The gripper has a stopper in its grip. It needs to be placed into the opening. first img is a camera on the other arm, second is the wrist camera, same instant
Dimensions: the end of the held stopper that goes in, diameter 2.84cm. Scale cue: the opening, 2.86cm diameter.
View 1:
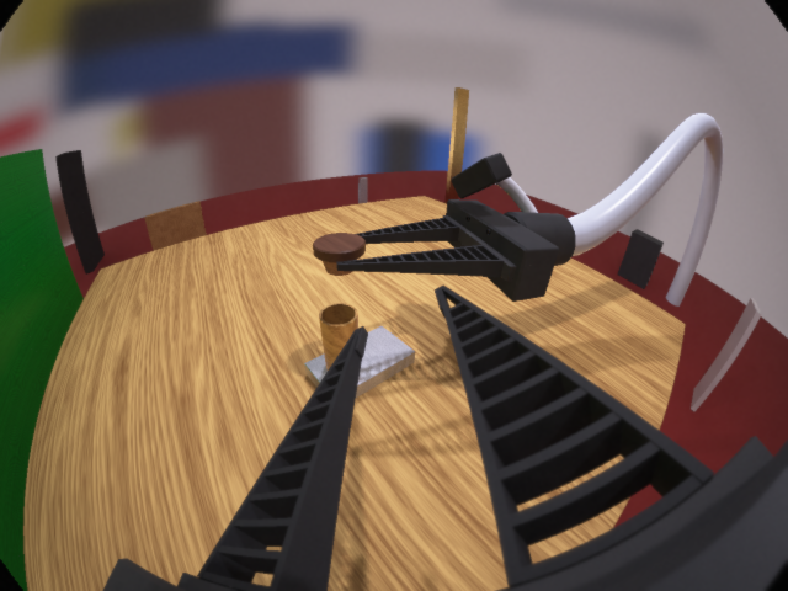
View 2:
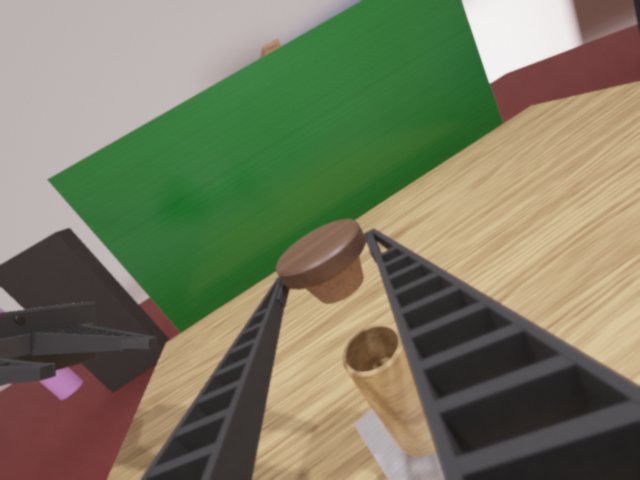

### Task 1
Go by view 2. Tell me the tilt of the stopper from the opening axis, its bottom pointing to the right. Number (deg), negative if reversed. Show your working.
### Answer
Bottom at (341, 286)
20 mm back along its center line: (319, 250)
If it were straight, that would be at (318, 250)
The difference has a component of 0.2 px to the right
At about 2.37 px/mm, that's 0.2 / 2.37 = 0.1 mm
Its upper end leans asin(0.1 / 20) = 0° that way
=> 0
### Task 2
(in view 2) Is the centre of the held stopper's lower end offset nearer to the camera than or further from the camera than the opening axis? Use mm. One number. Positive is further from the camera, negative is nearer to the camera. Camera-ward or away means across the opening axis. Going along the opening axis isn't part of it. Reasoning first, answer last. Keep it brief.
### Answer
View 2: bottom at (341, 286), opening at (371, 347)
View 1: bottom at (340, 268), opening at (338, 313)
Let g be the gap along the axis, d the offset away from view 2's camera, and s the offset to the right in view 2
s ≈ 3.1 mm
In view 2 it looks 27.8 mm out along the axis: 0.78 g + 0.63 d - 0.01 s = 27.8
In view 1 it looks 3.8 mm across the axis (right is positive): -0.94 d - 0.33 s = 3.8
Solving: g = 39.8 mm, d = -5.1 mm
=> -5.1
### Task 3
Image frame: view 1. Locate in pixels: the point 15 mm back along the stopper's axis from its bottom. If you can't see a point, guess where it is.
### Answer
(339, 251)
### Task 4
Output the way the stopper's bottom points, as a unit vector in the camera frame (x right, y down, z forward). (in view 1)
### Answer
[-0.04, 0.84, 0.54]
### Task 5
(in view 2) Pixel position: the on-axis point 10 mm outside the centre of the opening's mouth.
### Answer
(362, 332)
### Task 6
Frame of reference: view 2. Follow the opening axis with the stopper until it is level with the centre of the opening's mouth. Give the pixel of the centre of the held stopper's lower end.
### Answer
(380, 350)
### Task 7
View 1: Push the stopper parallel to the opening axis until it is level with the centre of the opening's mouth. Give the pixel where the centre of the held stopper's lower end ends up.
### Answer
(342, 310)
